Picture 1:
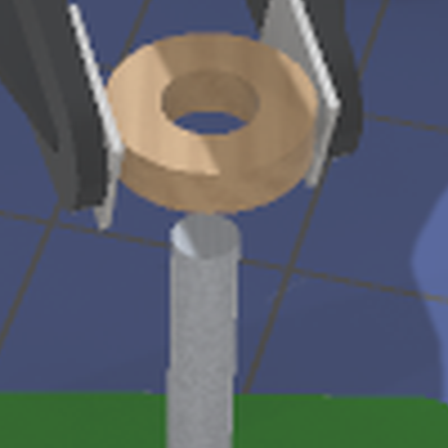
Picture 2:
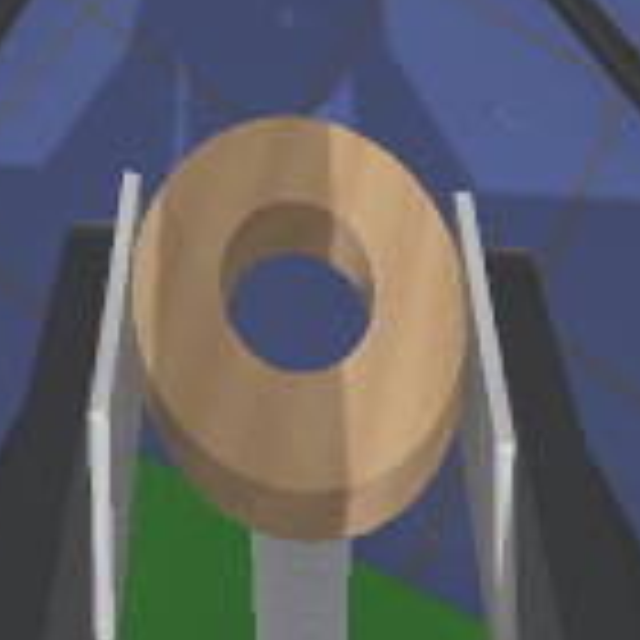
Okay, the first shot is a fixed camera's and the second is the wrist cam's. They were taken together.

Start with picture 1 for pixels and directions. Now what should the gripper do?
It's lined up and straight, so guide it straight on.
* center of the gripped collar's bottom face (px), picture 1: (208, 143)
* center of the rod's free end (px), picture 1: (205, 235)
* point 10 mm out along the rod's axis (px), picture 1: (207, 179)
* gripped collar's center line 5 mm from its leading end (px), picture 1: (209, 113)
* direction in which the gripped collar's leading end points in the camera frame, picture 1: [0.01, 0.70, 0.71]
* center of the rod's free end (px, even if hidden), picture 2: (298, 455)
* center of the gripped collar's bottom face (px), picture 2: (297, 335)
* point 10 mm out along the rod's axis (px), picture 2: (297, 387)
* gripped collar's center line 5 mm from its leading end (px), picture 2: (297, 297)
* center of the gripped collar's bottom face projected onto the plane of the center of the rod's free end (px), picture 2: (299, 449)
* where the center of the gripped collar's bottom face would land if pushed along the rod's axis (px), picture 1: (205, 238)
